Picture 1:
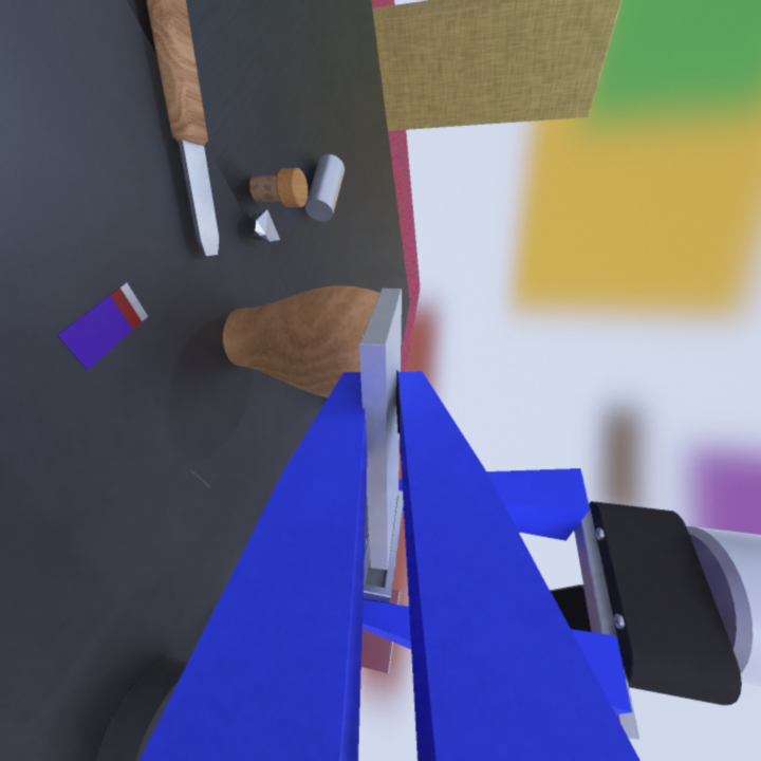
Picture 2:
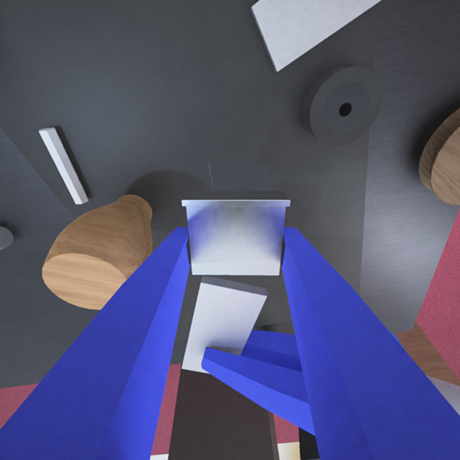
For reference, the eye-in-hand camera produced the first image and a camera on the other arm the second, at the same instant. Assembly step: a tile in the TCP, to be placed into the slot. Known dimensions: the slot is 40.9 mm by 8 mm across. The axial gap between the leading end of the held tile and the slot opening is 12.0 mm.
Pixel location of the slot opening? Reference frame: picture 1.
(383, 536)
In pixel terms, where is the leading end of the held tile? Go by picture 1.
(385, 524)
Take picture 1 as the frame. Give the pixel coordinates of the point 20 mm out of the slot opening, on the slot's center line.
(387, 518)
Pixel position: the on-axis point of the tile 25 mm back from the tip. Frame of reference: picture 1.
(385, 484)
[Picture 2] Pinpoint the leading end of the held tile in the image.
(234, 285)
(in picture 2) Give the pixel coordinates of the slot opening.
(235, 268)
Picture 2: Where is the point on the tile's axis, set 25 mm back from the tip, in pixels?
(225, 312)
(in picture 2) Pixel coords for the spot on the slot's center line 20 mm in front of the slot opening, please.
(235, 296)
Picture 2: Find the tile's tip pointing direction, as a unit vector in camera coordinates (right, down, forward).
[0.22, -0.82, -0.52]
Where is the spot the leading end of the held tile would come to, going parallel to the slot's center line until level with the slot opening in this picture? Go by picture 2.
(234, 268)
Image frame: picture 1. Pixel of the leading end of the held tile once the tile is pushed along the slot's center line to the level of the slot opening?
(383, 535)
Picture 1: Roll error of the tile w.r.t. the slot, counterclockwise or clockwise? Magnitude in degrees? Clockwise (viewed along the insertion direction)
1° counterclockwise
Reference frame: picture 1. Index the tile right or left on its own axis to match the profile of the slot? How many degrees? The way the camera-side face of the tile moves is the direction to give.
1° left
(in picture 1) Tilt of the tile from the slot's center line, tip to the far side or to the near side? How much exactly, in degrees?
13° to the near side
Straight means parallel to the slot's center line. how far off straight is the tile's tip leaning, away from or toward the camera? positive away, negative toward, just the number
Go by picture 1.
-13°
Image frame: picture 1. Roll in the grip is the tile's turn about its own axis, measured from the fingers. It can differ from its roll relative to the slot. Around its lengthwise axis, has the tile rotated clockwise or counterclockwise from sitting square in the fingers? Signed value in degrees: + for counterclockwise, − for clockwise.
-8
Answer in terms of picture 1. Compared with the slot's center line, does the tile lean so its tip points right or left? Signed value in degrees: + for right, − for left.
8
